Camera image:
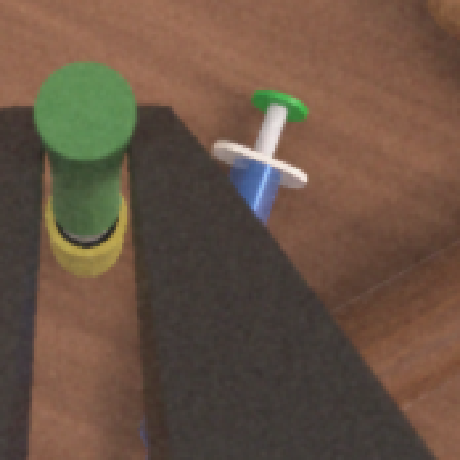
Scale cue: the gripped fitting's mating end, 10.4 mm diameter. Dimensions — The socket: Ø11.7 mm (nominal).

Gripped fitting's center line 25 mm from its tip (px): [85, 186]
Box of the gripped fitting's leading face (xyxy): [60, 189, 111, 240]
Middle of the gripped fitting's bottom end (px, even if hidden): [86, 214]
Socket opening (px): [86, 214]
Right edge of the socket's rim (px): [116, 214]
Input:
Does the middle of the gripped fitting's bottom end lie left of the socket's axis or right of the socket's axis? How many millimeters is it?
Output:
0.1 mm left
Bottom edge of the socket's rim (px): [86, 245]
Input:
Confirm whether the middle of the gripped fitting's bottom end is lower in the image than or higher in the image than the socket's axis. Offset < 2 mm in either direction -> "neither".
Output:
neither
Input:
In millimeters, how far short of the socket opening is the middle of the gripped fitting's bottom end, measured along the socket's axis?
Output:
Can't tell exactly from nearly end-on: probably 0 to 10 mm. A side view would help.
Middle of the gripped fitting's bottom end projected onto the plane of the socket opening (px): [86, 214]
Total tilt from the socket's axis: 0°
